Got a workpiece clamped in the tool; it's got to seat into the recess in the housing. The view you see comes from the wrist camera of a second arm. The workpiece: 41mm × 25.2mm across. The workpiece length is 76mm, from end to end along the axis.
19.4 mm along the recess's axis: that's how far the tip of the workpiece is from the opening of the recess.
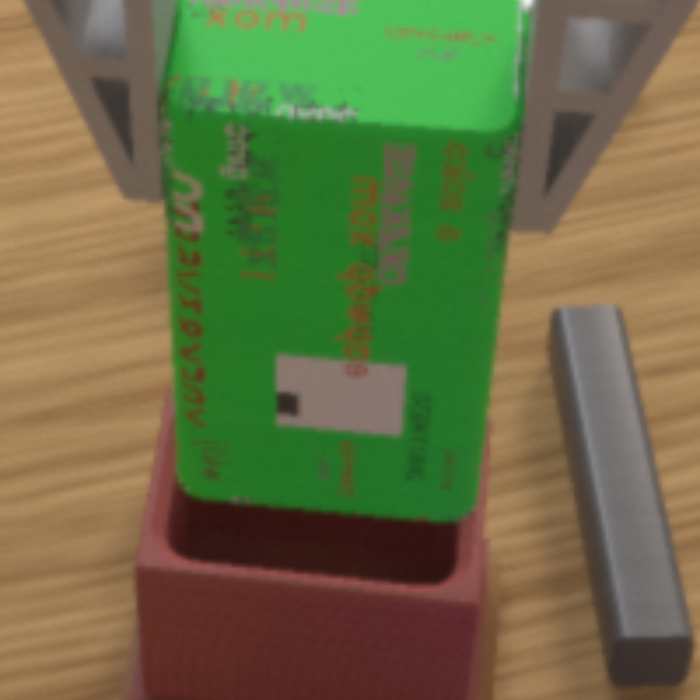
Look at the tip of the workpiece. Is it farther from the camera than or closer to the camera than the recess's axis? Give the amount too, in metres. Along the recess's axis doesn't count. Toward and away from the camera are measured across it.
0.0049 m closer

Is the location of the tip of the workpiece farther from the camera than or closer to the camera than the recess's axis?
closer

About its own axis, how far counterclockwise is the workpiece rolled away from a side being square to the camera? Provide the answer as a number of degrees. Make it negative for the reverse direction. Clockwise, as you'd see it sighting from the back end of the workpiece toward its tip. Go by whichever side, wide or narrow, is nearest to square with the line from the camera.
-4
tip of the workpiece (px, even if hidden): [331, 439]
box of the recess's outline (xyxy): [160, 404, 468, 583]
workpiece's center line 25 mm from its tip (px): [336, 325]
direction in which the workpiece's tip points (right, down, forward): [0.05, 0.65, 0.76]
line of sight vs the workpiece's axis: 36°
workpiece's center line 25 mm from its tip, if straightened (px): [336, 325]
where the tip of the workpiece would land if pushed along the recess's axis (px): [328, 518]
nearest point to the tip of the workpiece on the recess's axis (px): [318, 410]
